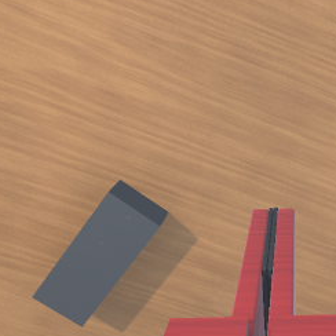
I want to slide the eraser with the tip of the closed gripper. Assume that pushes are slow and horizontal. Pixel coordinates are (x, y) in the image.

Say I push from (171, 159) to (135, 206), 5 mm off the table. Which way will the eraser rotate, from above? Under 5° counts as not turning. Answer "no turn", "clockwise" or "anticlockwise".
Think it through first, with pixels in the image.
In the image, it goes mostly down.
The center of mass is at (100, 254).
The push's line passes through the center of mass.
Pushing down, through the center of mass, slides it with almost no turn.
Answer: no turn
